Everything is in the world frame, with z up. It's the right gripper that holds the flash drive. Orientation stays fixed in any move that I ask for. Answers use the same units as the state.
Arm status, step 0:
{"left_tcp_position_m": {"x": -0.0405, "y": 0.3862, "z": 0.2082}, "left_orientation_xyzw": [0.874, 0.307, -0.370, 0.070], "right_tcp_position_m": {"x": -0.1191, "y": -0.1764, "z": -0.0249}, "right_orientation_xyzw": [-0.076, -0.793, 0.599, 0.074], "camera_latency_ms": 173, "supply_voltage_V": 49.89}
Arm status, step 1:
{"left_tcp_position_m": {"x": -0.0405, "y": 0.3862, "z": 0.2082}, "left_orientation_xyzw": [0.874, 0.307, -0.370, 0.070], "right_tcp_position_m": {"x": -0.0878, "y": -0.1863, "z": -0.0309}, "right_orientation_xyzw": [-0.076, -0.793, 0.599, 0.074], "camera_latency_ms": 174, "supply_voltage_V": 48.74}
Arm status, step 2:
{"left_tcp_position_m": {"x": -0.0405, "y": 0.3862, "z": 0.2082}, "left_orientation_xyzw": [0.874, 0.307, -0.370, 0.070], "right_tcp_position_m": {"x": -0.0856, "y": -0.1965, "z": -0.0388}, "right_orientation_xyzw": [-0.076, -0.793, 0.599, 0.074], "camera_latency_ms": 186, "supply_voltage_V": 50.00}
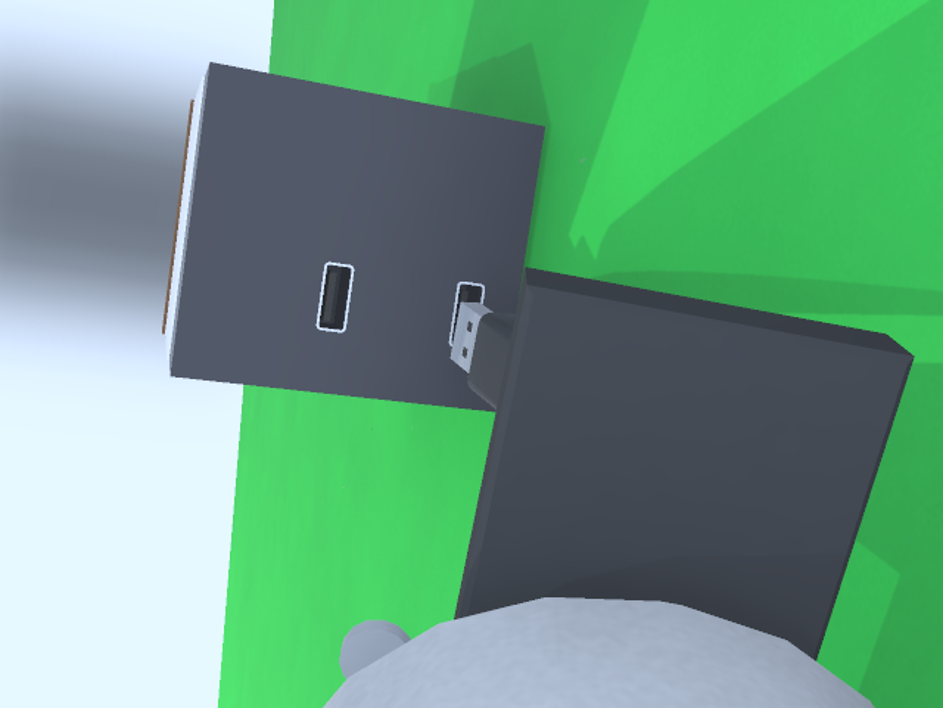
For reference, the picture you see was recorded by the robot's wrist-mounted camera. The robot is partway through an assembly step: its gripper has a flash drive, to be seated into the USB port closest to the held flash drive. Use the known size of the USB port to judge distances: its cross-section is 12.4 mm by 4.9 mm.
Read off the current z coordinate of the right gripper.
-0.0388 m
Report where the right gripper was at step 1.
{"x": -0.0878, "y": -0.1863, "z": -0.0309}
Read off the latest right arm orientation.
[-0.076, -0.793, 0.599, 0.074]
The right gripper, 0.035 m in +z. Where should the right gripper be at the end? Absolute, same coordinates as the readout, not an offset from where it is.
{"x": -0.0856, "y": -0.1965, "z": -0.0038}
